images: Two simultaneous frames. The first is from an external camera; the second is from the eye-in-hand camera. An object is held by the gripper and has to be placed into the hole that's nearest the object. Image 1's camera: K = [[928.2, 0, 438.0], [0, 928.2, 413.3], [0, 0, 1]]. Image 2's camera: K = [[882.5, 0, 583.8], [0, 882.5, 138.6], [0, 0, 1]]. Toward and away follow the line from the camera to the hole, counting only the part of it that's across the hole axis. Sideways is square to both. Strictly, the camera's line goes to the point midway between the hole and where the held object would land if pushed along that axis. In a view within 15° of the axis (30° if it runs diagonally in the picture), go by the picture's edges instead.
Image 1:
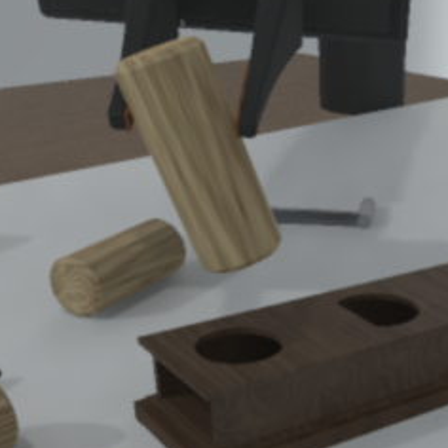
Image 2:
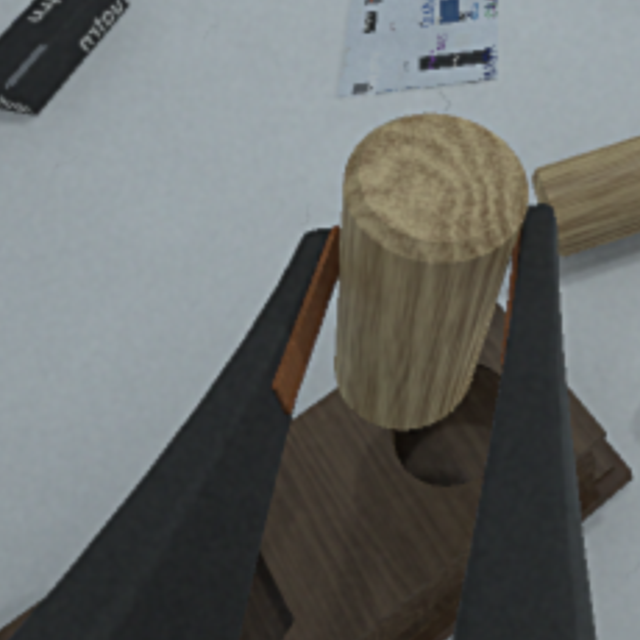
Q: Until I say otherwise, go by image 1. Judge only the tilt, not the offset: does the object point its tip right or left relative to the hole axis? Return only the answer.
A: right

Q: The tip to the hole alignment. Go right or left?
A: left

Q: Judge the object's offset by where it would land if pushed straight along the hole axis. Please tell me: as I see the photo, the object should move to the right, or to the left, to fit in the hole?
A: To the left

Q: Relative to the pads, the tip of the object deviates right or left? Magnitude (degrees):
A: 21 degrees right
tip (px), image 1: [244, 257]
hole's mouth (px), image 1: [239, 345]
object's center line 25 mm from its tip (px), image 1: [210, 178]
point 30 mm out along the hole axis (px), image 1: [233, 254]
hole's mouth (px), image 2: [453, 421]
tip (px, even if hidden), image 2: [404, 367]
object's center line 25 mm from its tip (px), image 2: [416, 303]
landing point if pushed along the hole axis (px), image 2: [439, 423]
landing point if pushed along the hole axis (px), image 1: [249, 345]
